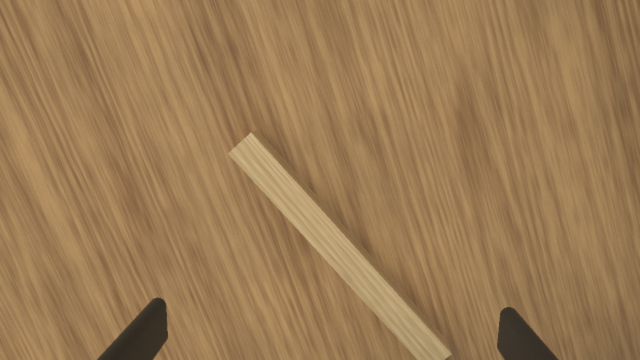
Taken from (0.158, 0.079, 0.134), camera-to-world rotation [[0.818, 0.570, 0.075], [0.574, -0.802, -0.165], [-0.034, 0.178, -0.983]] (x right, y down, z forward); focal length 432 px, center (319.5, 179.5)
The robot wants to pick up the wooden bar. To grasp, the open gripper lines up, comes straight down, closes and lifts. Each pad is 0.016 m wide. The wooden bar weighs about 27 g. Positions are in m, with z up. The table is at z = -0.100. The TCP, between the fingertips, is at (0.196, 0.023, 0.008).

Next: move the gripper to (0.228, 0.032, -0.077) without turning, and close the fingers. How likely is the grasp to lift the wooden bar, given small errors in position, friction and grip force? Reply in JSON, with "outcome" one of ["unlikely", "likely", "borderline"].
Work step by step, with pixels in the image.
Open fingertips: (292, 257) and (496, 262)
Their height above the table: 0.023 m
Way in: clear.
Between the pads: nothing. They close 0.006 m short of it.
Answer: {"outcome": "unlikely"}

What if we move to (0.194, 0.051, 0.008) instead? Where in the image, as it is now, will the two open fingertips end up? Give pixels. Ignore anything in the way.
(209, 246) and (551, 254)

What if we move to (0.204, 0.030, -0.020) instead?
(223, 277) and (497, 284)

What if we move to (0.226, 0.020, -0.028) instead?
(261, 320) and (517, 327)

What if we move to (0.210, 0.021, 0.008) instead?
(200, 345) and (526, 355)

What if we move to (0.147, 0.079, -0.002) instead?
(139, 81) and (474, 84)

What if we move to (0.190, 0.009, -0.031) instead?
(173, 286) and (426, 293)

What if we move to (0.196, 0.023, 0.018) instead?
(156, 334) and (509, 345)
